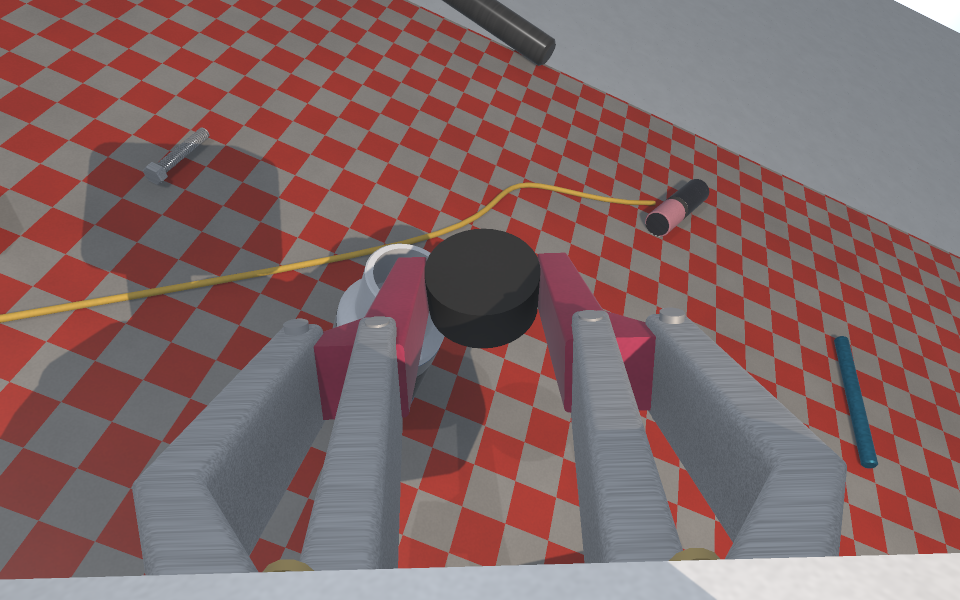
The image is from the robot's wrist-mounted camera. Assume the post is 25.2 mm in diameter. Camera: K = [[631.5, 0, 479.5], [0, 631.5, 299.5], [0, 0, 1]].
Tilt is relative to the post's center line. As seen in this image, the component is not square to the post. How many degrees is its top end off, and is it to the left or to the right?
19 degrees, to the left
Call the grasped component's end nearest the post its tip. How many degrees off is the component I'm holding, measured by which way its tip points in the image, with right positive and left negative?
19°
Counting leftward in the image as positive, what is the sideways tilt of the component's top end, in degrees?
19°
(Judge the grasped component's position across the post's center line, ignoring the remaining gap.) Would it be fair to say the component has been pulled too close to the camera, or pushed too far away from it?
pulled
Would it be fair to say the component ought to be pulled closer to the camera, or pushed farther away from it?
pushed
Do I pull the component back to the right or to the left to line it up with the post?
left
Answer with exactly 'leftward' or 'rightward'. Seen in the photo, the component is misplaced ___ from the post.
rightward
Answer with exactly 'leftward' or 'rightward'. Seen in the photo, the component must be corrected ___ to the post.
leftward
